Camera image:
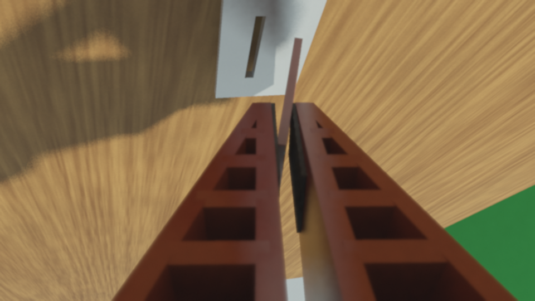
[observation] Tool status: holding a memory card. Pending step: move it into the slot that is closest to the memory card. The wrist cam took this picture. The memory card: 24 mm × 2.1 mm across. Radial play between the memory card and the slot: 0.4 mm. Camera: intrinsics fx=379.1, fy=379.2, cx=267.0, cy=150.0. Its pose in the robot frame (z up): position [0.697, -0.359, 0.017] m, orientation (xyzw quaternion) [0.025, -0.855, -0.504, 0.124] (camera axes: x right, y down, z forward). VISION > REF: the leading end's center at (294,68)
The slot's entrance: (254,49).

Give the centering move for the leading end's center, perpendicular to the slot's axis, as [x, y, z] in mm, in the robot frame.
[10.0, 1.4, 0.0]

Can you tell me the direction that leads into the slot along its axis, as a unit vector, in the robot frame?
[0.00, 0.00, -1.00]

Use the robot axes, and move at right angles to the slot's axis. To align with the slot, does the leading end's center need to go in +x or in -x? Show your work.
Move right ≈ -9.8 mm, along [-0.94, -0.35, 0.00]
Move away from the camera ≈ -2.2 mm, along [-0.35, 0.94, 0.00]
x: -9.8 × -0.94 + -2.2 × -0.35 = 10.0 mm
Answer: +x

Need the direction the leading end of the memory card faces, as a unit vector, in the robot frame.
[-0.34, -0.05, -0.94]

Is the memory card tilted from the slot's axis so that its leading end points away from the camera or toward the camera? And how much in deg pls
away, 5°

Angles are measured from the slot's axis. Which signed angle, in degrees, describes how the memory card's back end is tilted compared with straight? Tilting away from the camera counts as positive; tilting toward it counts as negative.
-5°

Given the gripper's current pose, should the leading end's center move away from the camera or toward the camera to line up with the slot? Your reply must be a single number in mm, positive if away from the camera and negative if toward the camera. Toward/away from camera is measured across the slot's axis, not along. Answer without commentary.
-2.2

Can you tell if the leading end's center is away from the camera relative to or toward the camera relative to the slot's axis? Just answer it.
away

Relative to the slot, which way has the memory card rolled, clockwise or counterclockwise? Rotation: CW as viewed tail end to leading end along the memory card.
counterclockwise

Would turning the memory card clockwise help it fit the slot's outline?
Yes.

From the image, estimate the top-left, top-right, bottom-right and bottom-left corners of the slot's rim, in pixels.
(255,16), (266,16), (253,77), (244,77)

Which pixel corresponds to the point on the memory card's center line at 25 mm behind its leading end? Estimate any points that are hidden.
(282,144)

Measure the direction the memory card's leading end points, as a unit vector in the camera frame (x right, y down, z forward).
[0.16, -0.87, 0.48]

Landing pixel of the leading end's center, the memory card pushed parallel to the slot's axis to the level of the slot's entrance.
(288,45)

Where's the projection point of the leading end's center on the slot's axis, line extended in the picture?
(259,73)
